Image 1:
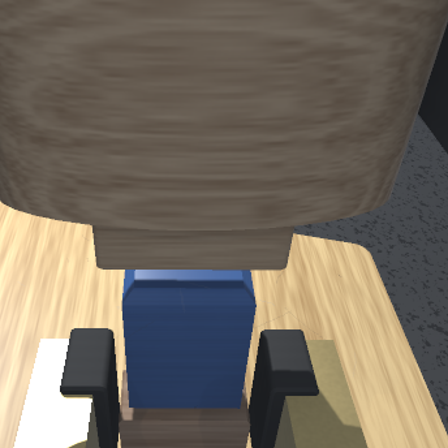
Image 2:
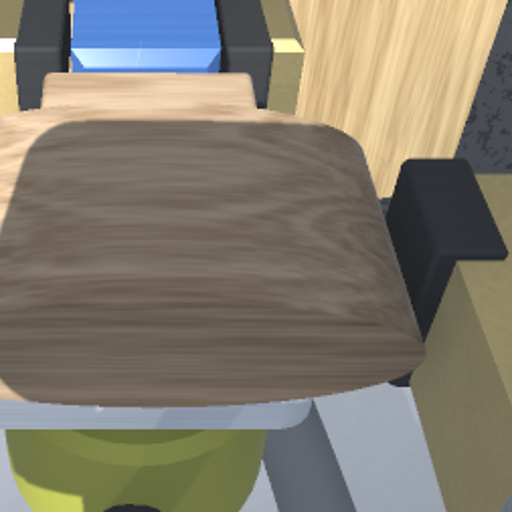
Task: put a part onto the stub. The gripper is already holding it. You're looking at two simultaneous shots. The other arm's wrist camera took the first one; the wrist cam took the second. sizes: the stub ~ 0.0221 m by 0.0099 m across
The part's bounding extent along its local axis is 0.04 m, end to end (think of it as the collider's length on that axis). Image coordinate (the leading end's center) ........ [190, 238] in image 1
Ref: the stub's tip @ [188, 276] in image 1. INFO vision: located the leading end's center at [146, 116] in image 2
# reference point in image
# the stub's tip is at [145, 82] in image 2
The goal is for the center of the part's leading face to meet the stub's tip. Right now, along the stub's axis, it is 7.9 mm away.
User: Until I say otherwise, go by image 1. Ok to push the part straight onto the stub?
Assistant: Yes. It's lined up and straight, so push it straight on.

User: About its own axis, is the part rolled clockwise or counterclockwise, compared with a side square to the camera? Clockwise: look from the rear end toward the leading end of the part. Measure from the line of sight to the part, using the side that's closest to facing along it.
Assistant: counterclockwise

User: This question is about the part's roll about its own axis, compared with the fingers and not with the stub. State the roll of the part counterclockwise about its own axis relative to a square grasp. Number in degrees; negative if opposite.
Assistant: 0
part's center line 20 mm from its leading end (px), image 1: [194, 116]
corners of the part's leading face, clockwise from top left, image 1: [104, 209], [273, 210], [287, 271], [95, 270]
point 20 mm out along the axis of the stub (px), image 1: [192, 169]
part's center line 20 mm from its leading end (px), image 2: [150, 219]
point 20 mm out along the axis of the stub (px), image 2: [148, 176]
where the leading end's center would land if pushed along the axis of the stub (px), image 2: [145, 82]
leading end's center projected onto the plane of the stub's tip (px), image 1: [188, 276]

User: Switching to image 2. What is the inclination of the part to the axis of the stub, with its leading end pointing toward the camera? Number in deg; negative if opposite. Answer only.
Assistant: 0
